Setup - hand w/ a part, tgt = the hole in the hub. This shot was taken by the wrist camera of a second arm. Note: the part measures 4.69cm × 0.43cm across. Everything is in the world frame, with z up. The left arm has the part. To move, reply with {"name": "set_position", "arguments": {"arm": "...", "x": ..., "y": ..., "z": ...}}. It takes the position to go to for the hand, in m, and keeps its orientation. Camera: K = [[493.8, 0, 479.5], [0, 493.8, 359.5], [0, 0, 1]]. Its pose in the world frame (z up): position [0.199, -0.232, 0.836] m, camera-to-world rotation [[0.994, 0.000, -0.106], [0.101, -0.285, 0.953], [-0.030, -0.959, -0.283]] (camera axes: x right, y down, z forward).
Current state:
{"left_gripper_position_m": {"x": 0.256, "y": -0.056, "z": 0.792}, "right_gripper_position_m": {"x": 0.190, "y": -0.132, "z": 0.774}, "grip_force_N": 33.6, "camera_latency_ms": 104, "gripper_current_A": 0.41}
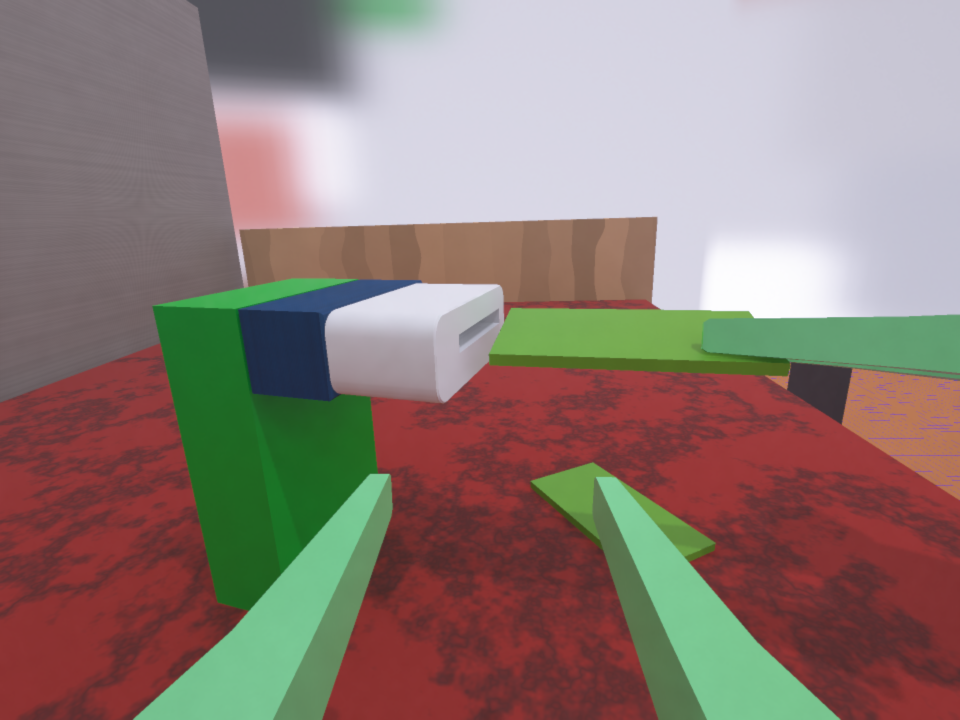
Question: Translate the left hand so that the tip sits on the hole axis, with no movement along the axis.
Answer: {"name": "set_position", "arguments": {"arm": "left", "x": 0.256, "y": -0.057, "z": 0.794}}
